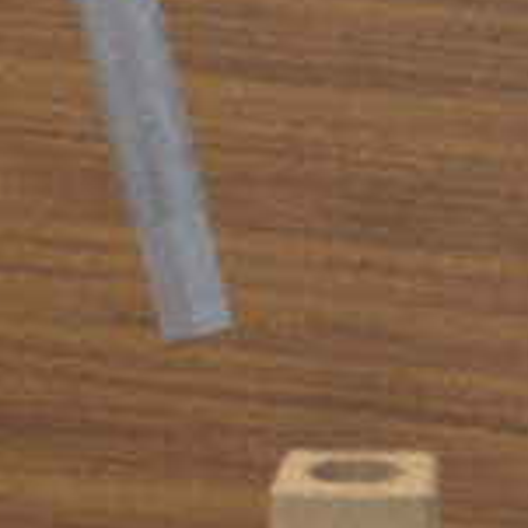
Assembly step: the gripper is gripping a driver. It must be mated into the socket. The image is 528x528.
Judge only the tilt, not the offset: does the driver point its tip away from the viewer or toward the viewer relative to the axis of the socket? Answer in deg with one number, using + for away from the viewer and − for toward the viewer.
-2
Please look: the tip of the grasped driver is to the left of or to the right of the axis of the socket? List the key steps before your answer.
Tip at (198, 335), socket at (356, 469)
Gap along the axis ≈ 3.0 mm
Pushed straight in, it lands at (199, 372)
Its miss has a component of 153.1 px to the left
Scale that way ≈ 13.56 px/mm
Offset = 153.1 / 13.56 = 11.3 mm
Answer: Left
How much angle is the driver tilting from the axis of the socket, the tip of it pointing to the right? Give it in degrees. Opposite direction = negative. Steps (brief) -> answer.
Tip at (198, 335)
20 mm back along its center line: (137, 88)
If it were straight, that would be at (189, 83)
The difference has a component of 52.2 px to the left
At about 13.02 px/mm, that's 52.2 / 13.02 = 4.0 mm
Its tail end leans asin(4.0 / 20) = 12° that way, so its tip points to the right
Answer: 12
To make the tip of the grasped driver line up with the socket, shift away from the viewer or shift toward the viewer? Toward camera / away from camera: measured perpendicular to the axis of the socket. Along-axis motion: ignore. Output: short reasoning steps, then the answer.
Tip at (198, 335), socket at (356, 469)
Gap along the axis ≈ 3.0 mm
Pushed straight in, it lands at (199, 372)
Its miss has a component of 99.1 px away from the viewer
Scale that way ≈ 3.29 px/mm
Offset = 99.1 / 3.29 = 30.1 mm
Answer: Toward
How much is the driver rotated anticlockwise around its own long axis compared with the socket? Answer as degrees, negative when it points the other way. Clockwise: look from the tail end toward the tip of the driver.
-18
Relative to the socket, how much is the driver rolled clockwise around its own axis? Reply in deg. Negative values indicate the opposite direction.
18
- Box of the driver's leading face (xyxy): [164, 325, 232, 346]
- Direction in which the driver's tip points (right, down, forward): [0.19, 0.94, 0.29]
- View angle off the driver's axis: 81°
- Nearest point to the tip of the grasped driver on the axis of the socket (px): (356, 426)
